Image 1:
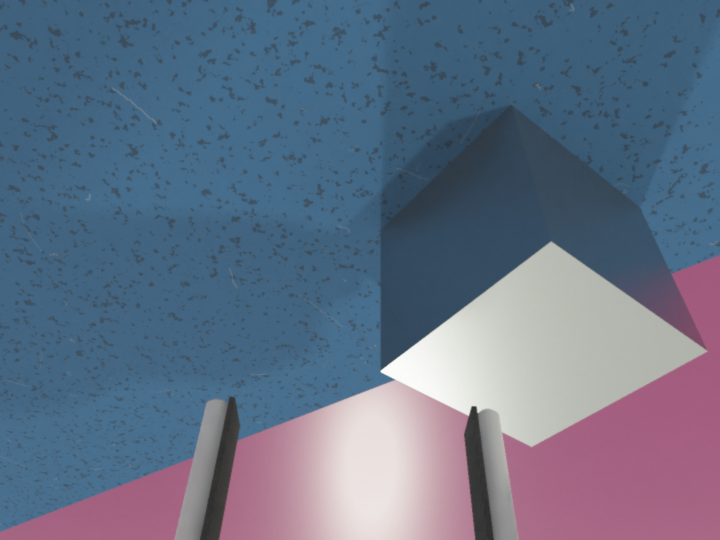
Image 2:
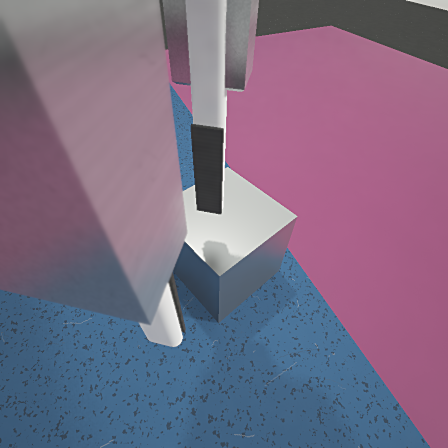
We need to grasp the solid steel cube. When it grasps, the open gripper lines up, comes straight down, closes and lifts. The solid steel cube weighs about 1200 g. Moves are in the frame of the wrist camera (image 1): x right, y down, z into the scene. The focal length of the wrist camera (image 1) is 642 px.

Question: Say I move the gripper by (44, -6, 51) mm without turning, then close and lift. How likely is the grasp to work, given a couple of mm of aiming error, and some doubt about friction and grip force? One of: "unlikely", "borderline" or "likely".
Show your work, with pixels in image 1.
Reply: Open fingertips: (422, 353) and (589, 360)
Their height above the table: 31 mm
Way in: clear.
The fingers overlap it by 23 mm from their tips.
They meet a corner or a slope.
That's too steep for friction to hold.
Answer: unlikely

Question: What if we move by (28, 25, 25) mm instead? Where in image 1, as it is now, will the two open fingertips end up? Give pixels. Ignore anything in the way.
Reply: (368, 487) and (562, 495)

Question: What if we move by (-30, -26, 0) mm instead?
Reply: (95, 290) and (324, 299)
